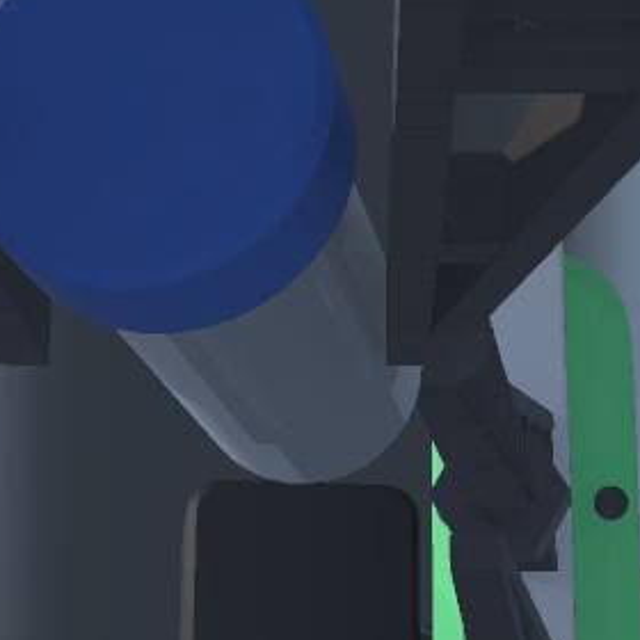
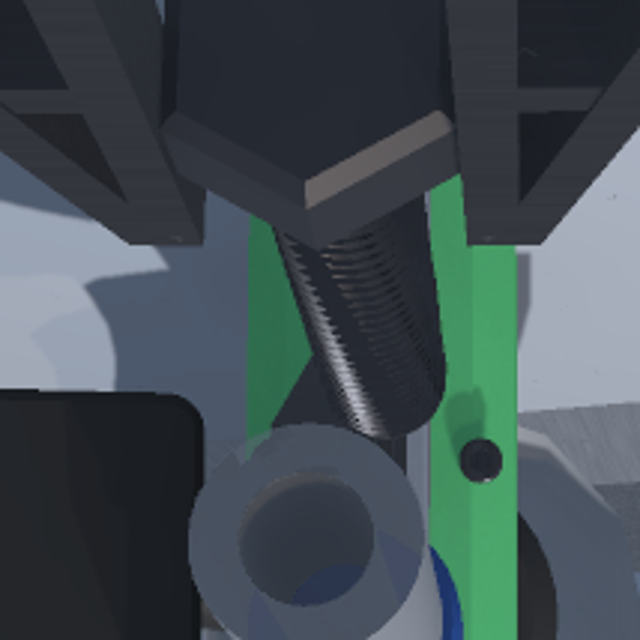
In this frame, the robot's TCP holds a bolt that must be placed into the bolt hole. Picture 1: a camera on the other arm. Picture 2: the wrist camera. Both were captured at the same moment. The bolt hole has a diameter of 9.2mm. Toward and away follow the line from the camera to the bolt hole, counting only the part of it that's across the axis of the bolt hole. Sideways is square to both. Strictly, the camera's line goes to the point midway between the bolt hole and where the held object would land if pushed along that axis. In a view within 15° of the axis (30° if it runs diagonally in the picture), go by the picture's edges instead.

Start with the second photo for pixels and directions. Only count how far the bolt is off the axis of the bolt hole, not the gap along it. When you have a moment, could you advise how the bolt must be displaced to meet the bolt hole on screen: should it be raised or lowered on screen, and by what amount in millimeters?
Lowered, 8.2 mm
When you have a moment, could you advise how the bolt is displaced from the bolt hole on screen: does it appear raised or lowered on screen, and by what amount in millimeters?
Raised, 8.2 mm
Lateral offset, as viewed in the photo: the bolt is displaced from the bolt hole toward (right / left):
Right
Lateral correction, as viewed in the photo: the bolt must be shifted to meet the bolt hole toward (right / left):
Left
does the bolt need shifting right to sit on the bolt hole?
no
